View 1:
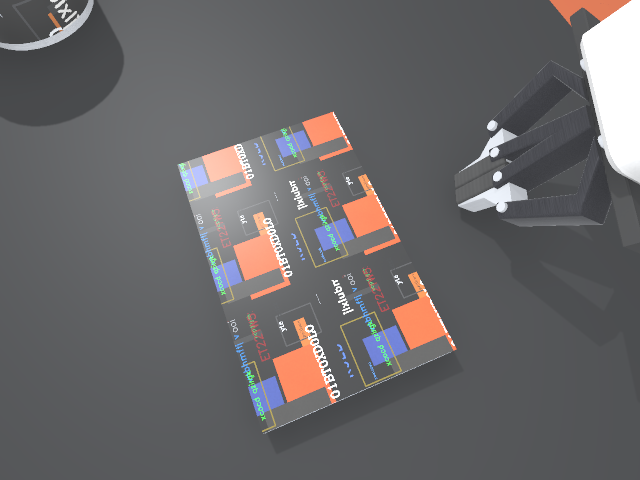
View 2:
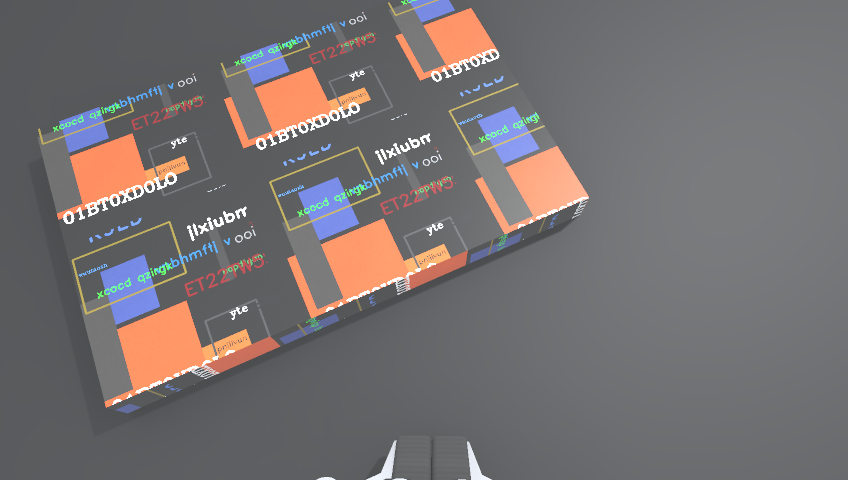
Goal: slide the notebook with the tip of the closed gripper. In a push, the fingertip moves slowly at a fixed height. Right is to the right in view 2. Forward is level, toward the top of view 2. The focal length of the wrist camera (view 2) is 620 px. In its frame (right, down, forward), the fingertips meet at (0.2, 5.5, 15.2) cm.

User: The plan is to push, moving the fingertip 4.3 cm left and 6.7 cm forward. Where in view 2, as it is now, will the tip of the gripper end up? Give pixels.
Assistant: (280, 216)

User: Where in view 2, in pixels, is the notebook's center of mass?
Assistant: (308, 172)

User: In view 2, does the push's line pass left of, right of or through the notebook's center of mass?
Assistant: Left of it

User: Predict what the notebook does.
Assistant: It slides, and turns clockwise by about 20° (seen from above).
